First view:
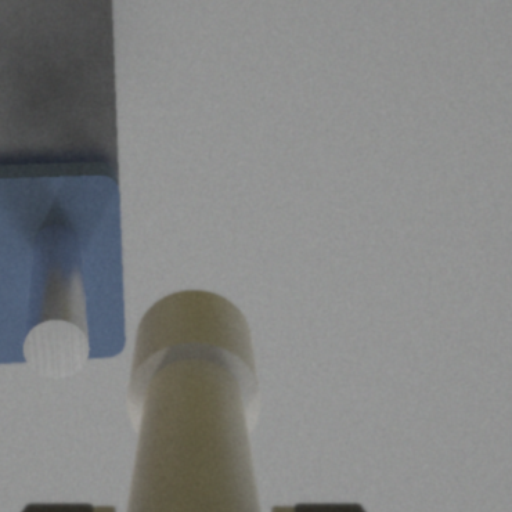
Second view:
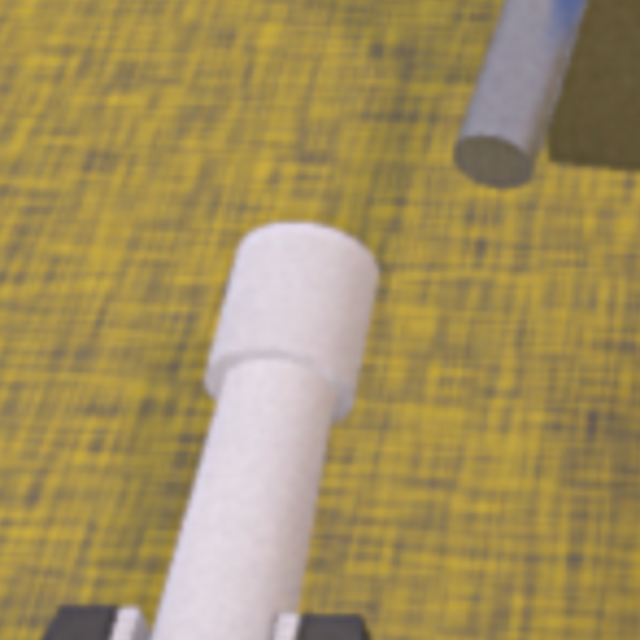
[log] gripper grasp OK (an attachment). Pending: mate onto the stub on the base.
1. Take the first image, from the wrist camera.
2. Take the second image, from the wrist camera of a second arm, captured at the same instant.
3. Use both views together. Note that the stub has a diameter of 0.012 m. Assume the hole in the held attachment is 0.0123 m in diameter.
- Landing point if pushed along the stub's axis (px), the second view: (343, 175)
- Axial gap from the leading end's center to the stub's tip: 16 mm
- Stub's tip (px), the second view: (492, 162)
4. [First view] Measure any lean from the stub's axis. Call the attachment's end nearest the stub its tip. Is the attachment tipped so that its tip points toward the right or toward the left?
Its tip points toward the right.
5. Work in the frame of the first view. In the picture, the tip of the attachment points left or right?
right
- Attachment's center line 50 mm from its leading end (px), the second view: (232, 597)
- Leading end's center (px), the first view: (193, 343)
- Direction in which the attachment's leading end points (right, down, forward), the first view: [0.00, -0.44, 0.90]
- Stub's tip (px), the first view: (56, 349)
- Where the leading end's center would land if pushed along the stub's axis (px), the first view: (181, 306)
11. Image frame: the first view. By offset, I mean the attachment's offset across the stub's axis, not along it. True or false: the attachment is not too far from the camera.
True
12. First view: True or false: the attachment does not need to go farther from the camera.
False
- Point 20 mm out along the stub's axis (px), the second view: (455, 276)
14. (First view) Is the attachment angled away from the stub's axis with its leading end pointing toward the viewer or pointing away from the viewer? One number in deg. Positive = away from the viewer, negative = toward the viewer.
1
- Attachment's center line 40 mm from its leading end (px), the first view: (193, 478)
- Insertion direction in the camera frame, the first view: [-0.14, -0.44, 0.89]
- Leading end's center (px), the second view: (308, 264)
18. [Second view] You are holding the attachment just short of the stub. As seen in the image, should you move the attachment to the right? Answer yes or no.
Yes
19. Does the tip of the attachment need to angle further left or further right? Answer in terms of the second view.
Further right
